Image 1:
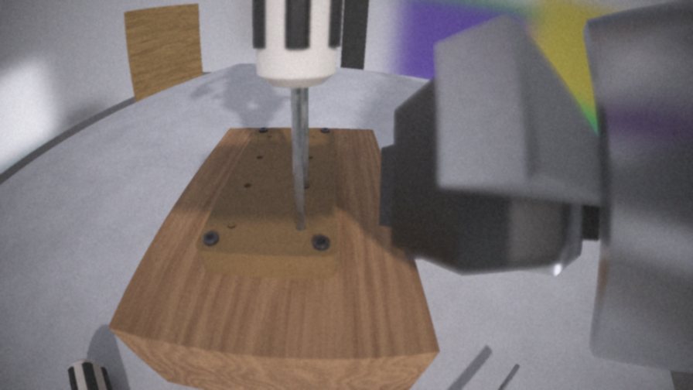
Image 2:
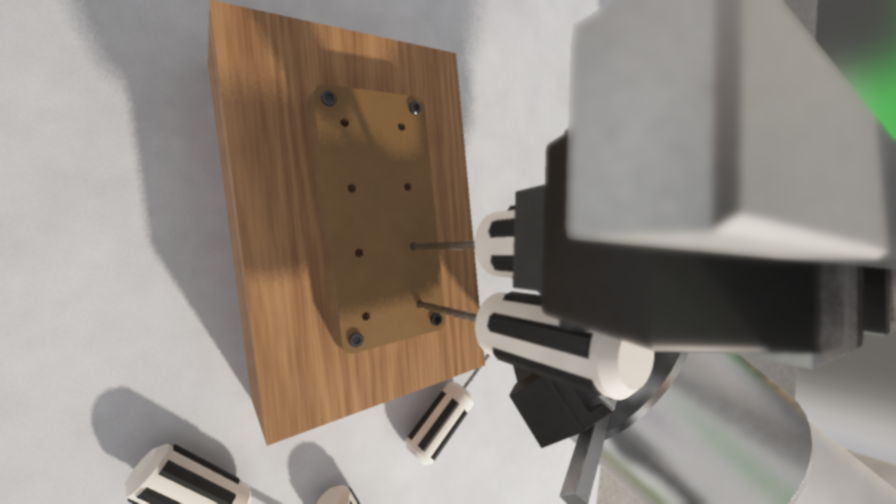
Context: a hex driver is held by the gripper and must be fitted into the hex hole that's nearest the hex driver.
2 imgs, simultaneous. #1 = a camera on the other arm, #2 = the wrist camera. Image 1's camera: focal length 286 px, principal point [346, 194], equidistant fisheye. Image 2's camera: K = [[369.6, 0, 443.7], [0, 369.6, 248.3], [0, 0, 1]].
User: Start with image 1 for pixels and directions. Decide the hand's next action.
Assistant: Roll the hex driver 9° anticlockwise, as seen from its rear end. Then guide it straight in.
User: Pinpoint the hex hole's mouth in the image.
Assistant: [305, 186]
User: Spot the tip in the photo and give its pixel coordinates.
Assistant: [305, 186]
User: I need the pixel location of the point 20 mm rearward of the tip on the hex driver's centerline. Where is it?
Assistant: [304, 143]
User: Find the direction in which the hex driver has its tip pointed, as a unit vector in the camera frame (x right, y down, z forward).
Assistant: [-0.06, 0.82, 0.57]
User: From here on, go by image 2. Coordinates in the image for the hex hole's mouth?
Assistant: [413, 246]
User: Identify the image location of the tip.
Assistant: [413, 246]
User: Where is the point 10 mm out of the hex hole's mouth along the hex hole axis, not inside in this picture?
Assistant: [425, 245]
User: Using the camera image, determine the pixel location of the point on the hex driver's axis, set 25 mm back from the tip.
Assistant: [444, 245]
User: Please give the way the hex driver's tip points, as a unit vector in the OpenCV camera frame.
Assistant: [-0.55, 0.01, 0.84]
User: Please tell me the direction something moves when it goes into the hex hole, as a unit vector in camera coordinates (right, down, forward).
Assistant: [-0.55, 0.01, 0.84]
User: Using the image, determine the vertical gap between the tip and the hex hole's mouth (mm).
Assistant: 0.1 mm
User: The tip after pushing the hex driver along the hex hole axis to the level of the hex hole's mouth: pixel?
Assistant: [413, 246]
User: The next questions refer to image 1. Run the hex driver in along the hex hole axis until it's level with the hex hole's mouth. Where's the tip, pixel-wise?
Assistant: [305, 186]
